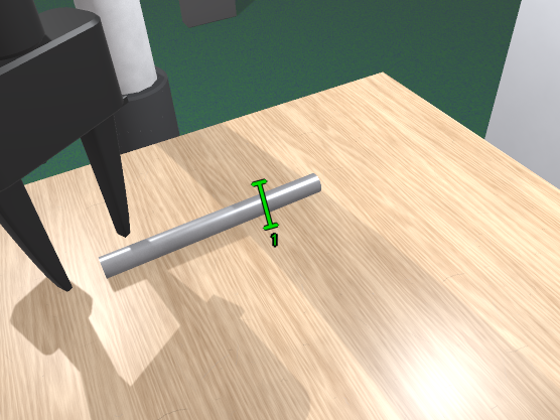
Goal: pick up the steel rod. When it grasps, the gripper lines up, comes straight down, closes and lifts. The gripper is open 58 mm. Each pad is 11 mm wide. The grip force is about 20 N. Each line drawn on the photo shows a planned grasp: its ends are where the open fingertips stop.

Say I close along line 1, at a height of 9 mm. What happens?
It swings in the fingers, since they grip too far from its center of mass.
